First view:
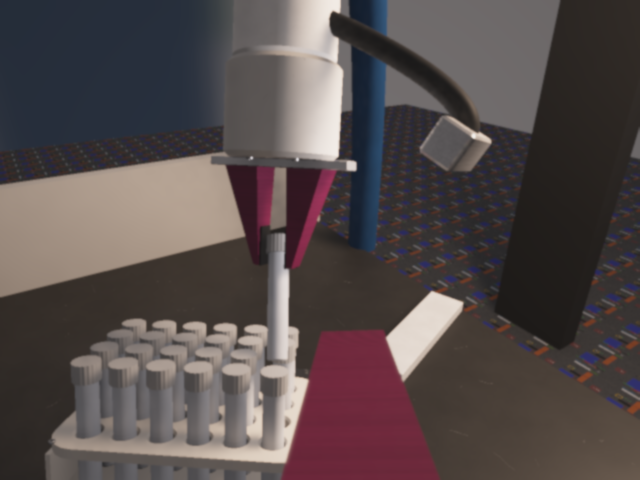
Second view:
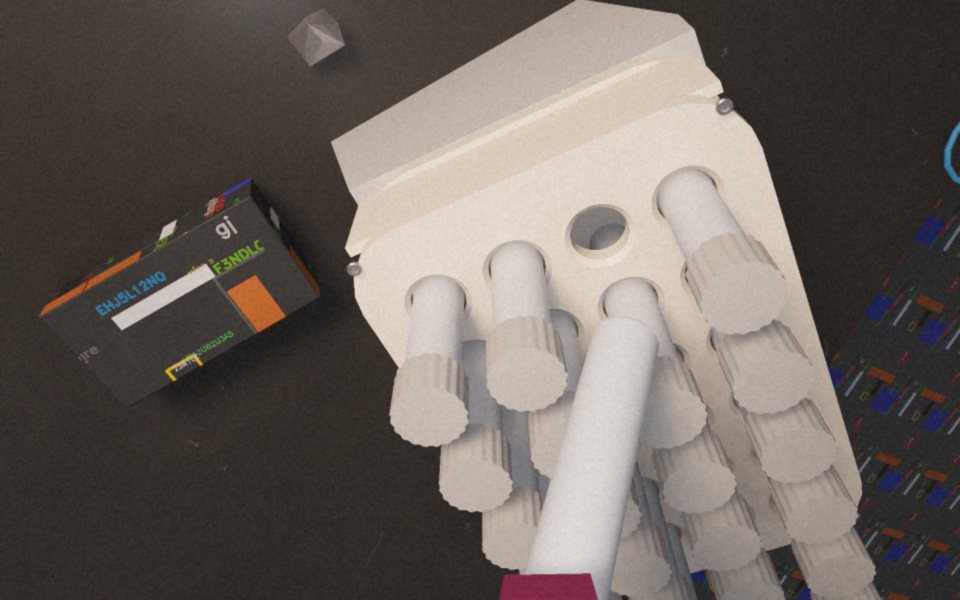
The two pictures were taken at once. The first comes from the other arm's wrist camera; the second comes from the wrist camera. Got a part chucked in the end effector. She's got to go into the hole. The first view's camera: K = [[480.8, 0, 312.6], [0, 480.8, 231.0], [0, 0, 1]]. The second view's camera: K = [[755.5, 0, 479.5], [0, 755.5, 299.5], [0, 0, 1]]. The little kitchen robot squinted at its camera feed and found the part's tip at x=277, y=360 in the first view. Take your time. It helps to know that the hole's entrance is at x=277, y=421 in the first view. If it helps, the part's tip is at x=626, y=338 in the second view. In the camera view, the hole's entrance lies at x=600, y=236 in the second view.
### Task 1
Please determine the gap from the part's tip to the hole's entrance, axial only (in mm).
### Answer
43 mm
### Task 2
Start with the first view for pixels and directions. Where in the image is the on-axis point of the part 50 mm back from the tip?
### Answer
x=278, y=284
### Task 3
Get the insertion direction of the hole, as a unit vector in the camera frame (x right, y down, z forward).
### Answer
[-0.03, 0.99, 0.15]
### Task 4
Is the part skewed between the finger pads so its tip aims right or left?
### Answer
Right
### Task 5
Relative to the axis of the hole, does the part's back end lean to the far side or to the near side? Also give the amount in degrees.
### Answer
Far side, 22°
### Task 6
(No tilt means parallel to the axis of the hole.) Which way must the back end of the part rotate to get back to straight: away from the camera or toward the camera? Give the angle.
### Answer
Toward the camera, 22°
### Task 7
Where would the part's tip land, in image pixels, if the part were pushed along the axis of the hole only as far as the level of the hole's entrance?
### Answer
x=275, y=420
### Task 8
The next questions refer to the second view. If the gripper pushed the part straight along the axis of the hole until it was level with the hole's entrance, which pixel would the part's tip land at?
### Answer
x=598, y=242
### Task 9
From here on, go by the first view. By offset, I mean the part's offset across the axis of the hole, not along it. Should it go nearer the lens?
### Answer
Yes
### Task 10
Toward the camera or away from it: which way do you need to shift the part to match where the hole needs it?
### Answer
Toward
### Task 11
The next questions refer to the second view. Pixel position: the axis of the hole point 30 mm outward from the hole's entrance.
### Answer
x=618, y=298
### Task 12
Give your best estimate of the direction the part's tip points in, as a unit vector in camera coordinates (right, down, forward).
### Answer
[0.30, -0.67, 0.68]
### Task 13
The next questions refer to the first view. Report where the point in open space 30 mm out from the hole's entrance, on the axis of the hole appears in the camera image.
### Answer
x=278, y=379
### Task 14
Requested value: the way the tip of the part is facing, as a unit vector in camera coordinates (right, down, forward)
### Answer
[0.00, 0.97, -0.22]
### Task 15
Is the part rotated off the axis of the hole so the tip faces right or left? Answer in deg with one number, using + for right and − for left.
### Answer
1
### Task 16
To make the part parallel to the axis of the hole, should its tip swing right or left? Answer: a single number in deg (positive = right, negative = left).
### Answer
-1
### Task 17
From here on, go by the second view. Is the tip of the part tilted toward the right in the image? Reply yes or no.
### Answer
yes
